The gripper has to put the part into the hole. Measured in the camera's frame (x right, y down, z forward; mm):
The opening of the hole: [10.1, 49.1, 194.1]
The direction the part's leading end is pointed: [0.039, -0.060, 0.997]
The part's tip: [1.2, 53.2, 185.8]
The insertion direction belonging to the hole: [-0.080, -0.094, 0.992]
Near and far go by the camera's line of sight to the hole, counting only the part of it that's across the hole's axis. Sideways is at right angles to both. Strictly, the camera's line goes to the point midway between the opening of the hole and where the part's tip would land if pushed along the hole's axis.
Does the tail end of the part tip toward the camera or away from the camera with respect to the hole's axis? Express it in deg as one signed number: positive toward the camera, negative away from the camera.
+4

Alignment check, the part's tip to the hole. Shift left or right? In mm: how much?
10 mm right

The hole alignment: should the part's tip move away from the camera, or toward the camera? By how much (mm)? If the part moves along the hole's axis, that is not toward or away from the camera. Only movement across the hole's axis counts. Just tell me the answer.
0 mm

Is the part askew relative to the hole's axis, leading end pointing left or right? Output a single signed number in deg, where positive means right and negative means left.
+6
